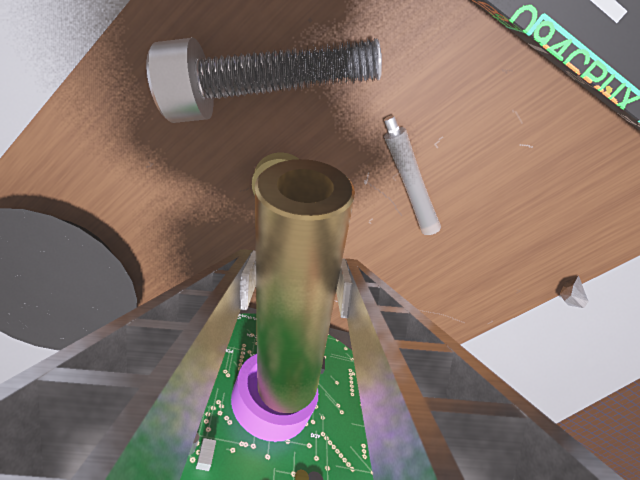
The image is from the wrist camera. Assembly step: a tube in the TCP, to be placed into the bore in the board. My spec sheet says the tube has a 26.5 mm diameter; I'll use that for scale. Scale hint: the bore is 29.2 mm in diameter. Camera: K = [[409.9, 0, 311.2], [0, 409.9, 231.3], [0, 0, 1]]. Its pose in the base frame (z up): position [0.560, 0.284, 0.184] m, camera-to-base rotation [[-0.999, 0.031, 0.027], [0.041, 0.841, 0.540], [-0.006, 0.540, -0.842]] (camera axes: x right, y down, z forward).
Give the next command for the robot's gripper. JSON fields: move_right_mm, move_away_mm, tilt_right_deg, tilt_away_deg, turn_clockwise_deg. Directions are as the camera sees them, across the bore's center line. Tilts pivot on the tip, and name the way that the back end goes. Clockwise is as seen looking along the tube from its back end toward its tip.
{"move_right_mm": -3.1, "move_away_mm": 2.0, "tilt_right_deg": 10, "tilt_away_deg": 14, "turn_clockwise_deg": 0}
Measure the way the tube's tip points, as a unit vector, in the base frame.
[0.12, 0.98, -0.17]
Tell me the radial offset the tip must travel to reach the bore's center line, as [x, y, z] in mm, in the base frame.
[2.1, -0.8, -2.9]
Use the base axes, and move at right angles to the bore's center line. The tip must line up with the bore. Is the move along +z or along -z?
-z
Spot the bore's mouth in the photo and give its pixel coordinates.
(278,385)
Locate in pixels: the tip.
(287,383)
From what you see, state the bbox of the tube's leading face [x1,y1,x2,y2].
[257, 355, 317, 413]
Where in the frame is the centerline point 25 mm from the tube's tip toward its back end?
(290,352)
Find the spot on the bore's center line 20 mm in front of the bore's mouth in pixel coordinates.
(292,357)
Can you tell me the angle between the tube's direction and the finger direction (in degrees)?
61
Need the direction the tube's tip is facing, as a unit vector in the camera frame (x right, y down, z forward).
[-0.08, 0.74, 0.67]
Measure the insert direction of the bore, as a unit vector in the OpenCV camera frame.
[-0.33, 0.79, 0.51]
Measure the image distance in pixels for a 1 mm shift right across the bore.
2.2
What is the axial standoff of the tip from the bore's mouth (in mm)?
7
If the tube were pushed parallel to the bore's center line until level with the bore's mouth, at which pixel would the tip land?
(283,392)
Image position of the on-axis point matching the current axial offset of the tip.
(283,376)
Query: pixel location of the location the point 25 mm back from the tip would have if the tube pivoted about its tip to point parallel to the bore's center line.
(305,345)
